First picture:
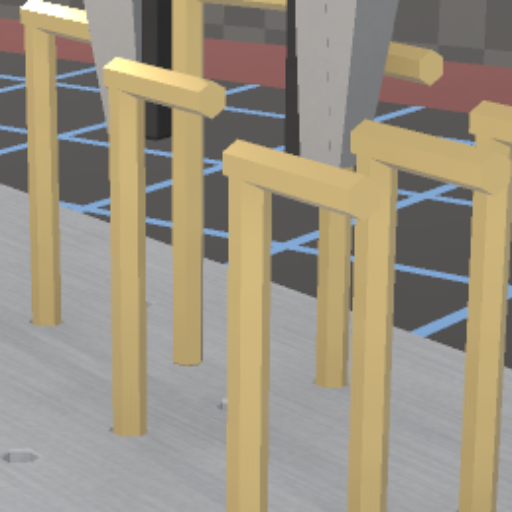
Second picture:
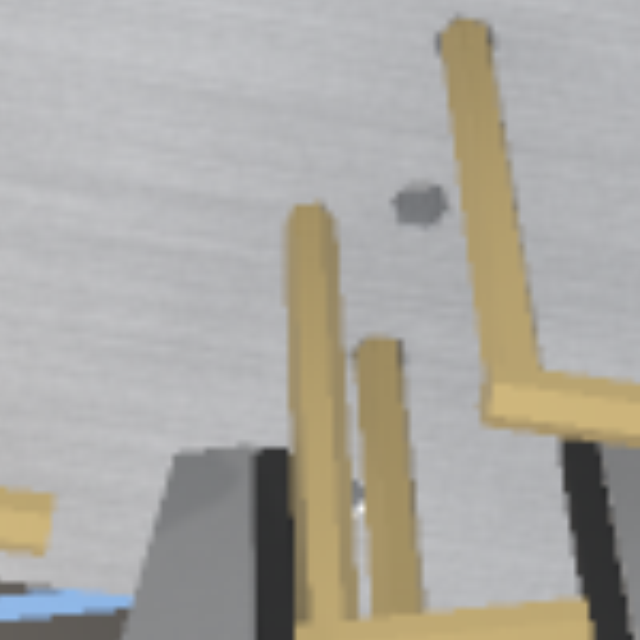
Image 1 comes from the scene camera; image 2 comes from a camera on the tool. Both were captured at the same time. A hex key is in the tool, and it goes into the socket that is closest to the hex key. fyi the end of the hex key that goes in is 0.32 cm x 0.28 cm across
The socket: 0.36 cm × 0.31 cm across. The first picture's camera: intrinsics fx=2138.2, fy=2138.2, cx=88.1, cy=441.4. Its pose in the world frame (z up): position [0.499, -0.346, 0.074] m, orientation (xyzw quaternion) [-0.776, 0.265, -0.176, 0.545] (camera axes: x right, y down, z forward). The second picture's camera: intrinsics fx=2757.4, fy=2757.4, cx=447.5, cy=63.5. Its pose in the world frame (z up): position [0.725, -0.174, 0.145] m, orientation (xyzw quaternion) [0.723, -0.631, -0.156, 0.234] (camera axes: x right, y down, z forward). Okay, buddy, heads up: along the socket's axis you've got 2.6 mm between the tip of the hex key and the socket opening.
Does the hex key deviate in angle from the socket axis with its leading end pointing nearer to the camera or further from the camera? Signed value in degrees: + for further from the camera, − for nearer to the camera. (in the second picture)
0

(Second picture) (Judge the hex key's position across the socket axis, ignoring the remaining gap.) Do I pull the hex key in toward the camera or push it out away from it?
Push it out away from the camera, 1.5 mm.

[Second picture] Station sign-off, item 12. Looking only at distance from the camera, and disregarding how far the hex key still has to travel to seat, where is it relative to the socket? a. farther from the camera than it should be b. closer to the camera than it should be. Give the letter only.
b

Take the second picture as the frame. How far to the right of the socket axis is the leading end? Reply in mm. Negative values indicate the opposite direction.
-6.9

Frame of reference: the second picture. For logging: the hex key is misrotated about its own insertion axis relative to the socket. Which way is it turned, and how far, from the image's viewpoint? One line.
counterclockwise 17 degrees

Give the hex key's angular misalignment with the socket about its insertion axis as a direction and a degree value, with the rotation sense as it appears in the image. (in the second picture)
anticlockwise 17 deg

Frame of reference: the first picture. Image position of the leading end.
x=188, y=362

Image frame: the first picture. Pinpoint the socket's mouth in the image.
x=233, y=405

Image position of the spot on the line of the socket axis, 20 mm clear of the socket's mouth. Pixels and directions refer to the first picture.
x=235, y=203

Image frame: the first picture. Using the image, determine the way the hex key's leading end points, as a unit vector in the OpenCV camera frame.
[0.01, 0.94, 0.34]

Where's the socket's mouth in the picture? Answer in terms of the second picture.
x=421, y=207

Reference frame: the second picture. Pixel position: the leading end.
x=310, y=220

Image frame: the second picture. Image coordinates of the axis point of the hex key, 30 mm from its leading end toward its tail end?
x=325, y=557

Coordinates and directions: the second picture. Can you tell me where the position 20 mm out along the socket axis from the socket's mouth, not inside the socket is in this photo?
x=443, y=413

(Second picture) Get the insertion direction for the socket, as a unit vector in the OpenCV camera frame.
[-0.07, -0.54, 0.84]

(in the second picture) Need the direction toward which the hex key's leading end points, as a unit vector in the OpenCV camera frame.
[-0.07, -0.53, 0.84]

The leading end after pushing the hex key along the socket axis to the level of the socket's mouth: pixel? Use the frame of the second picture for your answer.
x=308, y=196

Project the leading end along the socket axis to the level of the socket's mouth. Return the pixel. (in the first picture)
x=188, y=386

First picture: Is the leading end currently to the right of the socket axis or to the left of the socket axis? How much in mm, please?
Left, 4.5 mm

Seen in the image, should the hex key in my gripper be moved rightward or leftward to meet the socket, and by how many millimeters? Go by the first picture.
Rightward, 4.5 mm

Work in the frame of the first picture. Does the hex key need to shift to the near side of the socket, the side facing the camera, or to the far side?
near
